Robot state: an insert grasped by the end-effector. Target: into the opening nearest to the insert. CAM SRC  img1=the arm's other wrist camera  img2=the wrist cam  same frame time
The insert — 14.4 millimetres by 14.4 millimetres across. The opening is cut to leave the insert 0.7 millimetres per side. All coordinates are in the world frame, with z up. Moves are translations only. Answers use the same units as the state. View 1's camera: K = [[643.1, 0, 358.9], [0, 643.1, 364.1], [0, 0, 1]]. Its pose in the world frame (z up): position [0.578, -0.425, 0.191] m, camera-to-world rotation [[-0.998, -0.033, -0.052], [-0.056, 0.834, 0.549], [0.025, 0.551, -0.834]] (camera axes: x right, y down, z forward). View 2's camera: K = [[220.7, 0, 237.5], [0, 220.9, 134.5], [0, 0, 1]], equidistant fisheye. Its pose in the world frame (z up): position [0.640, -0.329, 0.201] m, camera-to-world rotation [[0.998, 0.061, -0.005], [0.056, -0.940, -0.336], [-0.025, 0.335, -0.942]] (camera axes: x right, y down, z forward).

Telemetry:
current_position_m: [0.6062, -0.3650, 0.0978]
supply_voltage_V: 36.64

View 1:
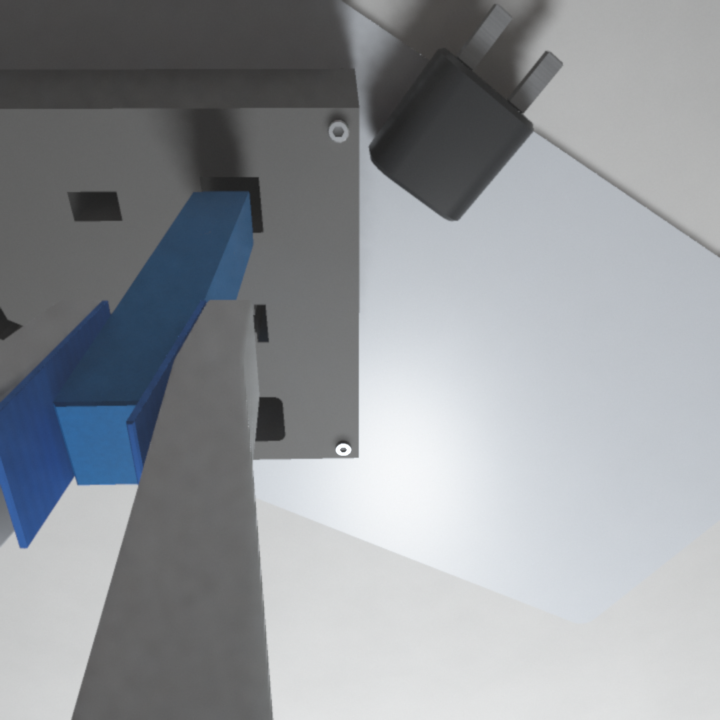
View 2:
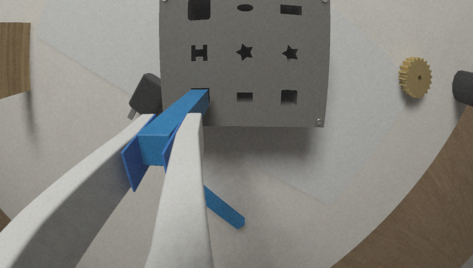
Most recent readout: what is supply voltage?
36.64 V
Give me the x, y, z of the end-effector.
[0.6062, -0.3650, 0.0978]
